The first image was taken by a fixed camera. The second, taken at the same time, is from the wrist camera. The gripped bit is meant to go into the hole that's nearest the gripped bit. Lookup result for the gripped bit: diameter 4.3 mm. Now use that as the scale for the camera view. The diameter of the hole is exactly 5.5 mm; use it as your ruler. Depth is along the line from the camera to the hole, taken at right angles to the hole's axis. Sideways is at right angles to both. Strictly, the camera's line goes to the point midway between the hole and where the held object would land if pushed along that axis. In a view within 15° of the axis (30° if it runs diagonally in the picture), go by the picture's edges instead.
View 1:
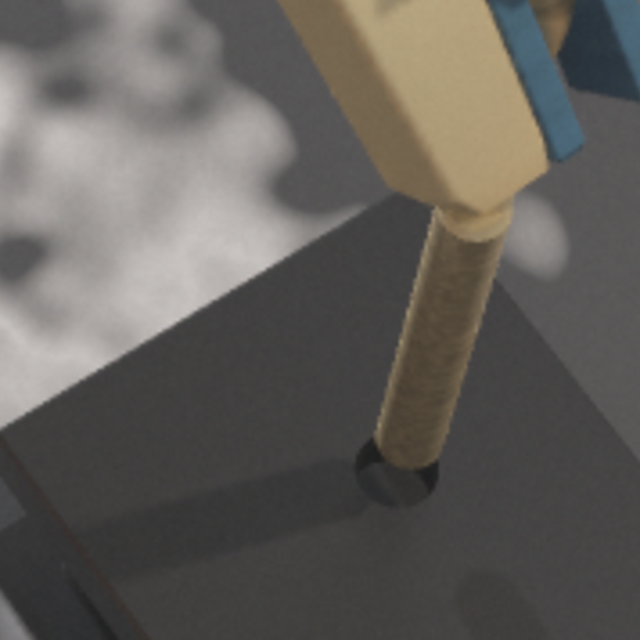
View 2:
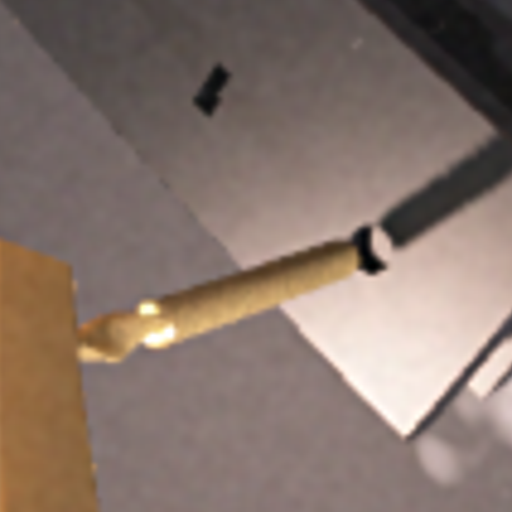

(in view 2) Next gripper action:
It's lined up and straight, so push it straight in.
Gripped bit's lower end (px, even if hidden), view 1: (408, 441)
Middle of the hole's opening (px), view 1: (396, 469)
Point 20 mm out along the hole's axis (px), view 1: (437, 326)
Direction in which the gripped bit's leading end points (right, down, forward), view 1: [-0.05, 0.34, 0.94]
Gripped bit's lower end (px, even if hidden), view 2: (343, 257)
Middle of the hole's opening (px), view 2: (369, 249)
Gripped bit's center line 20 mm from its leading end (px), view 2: (224, 299)
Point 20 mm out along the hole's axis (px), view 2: (257, 291)
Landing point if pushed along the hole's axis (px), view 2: (367, 248)
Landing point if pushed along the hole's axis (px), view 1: (399, 472)
